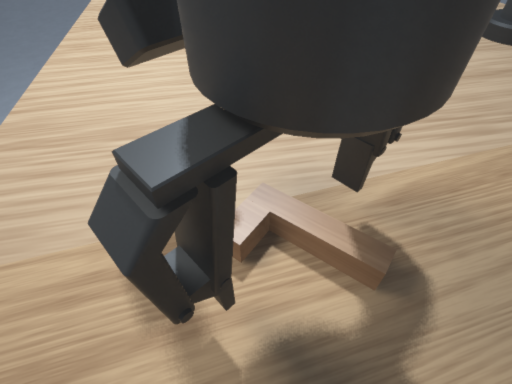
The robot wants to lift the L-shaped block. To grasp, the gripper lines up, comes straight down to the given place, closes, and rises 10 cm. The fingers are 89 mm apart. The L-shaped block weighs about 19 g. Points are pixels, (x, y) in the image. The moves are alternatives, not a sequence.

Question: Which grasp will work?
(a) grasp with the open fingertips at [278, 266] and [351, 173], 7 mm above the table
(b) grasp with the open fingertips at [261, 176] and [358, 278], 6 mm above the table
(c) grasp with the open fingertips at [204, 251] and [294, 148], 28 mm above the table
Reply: (a)

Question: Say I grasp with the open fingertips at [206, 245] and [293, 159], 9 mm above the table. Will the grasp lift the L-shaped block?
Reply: Yes.

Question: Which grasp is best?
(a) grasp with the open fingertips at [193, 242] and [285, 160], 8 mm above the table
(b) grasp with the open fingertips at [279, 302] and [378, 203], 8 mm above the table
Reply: (b)

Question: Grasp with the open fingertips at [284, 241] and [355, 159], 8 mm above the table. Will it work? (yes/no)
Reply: yes

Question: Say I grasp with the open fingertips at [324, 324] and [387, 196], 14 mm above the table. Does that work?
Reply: Yes

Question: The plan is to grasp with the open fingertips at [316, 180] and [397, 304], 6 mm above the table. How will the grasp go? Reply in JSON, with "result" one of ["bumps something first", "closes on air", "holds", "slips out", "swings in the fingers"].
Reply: {"result": "holds"}
